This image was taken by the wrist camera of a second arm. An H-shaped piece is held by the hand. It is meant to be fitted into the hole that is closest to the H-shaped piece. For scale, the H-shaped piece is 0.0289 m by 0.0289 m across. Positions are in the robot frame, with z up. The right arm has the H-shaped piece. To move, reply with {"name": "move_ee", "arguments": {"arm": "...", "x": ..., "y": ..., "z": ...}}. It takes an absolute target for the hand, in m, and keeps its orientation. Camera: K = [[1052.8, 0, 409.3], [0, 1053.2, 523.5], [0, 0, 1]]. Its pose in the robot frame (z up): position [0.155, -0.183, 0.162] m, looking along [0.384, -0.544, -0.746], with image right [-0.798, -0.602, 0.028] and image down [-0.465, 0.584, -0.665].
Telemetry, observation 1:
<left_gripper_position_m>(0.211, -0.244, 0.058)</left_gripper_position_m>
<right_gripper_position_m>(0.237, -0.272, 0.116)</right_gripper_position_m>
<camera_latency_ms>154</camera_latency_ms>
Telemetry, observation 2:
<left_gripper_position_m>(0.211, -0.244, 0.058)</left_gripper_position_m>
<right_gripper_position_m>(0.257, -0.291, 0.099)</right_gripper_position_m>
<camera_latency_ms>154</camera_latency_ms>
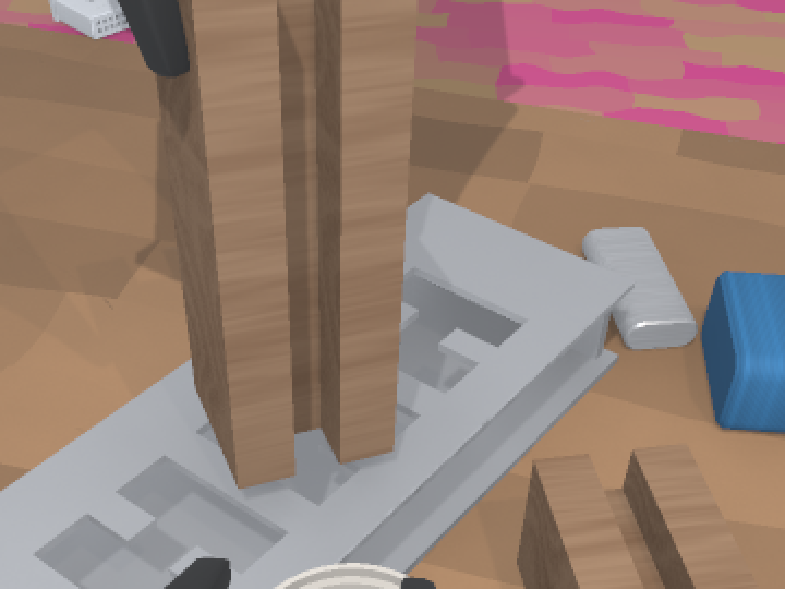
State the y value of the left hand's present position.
-0.244 m
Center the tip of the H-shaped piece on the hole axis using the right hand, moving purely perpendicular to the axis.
{"name": "move_ee", "arguments": {"arm": "right", "x": 0.258, "y": -0.296, "z": 0.099}}
